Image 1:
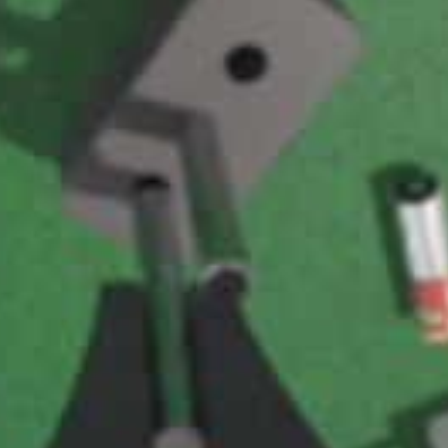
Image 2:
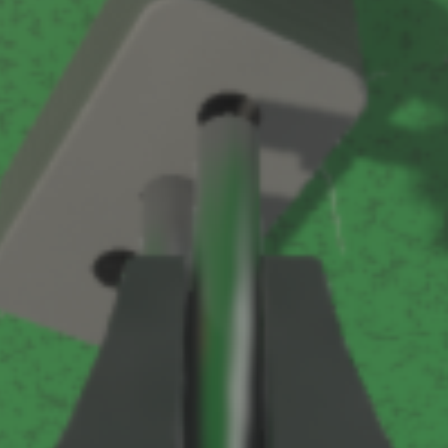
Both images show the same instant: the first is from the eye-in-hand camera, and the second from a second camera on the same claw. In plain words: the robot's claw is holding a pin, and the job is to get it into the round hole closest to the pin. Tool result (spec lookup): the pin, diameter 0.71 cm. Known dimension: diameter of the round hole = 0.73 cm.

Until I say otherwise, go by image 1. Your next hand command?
It's lined up and straight, so push it straight in.
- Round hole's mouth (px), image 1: (150, 190)
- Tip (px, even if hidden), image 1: (152, 203)
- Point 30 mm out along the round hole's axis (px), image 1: (162, 314)
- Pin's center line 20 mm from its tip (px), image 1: (161, 286)
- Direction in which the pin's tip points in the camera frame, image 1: [0.02, -0.51, 0.86]
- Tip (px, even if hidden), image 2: (228, 137)
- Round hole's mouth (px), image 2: (229, 117)
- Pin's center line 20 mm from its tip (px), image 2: (226, 257)
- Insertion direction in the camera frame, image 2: [0.00, -0.65, 0.76]
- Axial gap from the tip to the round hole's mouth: 4 mm
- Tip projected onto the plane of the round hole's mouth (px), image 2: (228, 117)
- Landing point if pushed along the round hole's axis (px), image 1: (150, 190)
